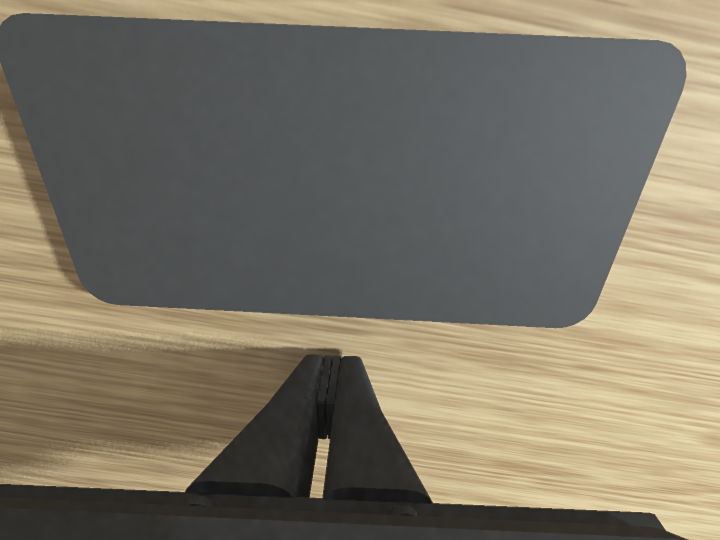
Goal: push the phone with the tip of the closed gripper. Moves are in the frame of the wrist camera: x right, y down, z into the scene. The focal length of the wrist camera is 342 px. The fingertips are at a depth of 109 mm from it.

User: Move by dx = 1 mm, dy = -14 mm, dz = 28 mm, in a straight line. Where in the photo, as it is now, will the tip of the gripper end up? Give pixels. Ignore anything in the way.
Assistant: (341, 317)

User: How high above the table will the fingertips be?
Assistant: -27 mm

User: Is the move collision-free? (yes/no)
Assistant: no
